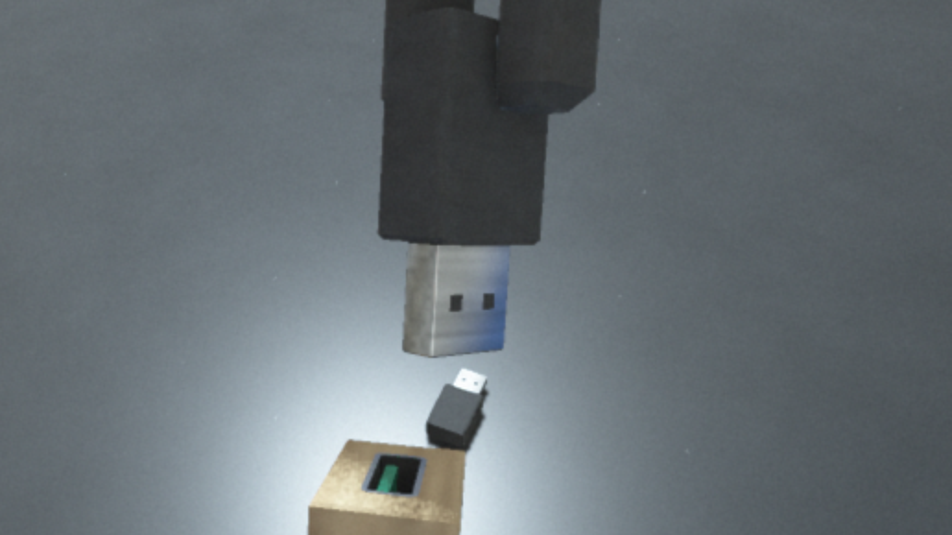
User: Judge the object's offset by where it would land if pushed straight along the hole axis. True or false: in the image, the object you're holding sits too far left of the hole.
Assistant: False
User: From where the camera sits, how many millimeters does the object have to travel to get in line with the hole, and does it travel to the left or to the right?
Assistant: 5.6 mm, to the left
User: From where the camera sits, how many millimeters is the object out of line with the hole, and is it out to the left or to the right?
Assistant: 5.6 mm, to the right
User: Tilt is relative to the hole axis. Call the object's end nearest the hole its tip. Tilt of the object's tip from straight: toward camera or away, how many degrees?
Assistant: Toward, 2°
